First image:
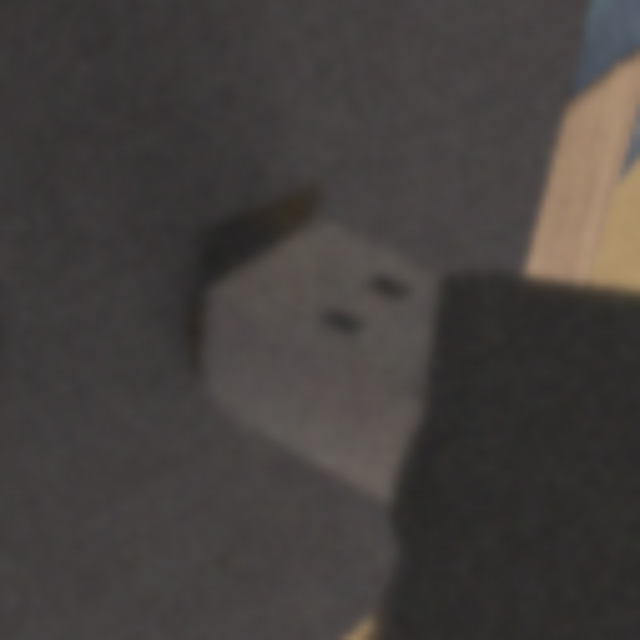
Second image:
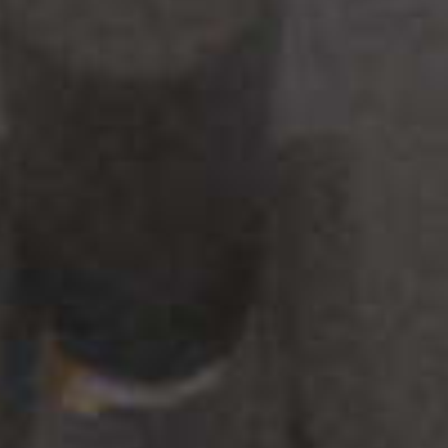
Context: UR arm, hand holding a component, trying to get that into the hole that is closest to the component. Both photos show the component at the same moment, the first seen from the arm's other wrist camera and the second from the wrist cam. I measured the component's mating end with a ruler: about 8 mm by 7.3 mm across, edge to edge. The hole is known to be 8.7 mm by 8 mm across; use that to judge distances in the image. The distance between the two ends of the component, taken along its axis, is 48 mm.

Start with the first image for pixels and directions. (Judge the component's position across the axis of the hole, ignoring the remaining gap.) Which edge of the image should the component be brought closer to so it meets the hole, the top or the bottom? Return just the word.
top

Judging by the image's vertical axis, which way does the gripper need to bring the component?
Up

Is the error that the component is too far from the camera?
Yes

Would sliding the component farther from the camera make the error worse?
Yes

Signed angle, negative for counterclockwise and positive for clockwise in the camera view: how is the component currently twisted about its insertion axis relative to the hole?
-9°

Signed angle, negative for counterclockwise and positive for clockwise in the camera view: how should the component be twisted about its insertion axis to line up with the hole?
9°

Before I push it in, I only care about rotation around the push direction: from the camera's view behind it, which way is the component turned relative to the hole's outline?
Counterclockwise
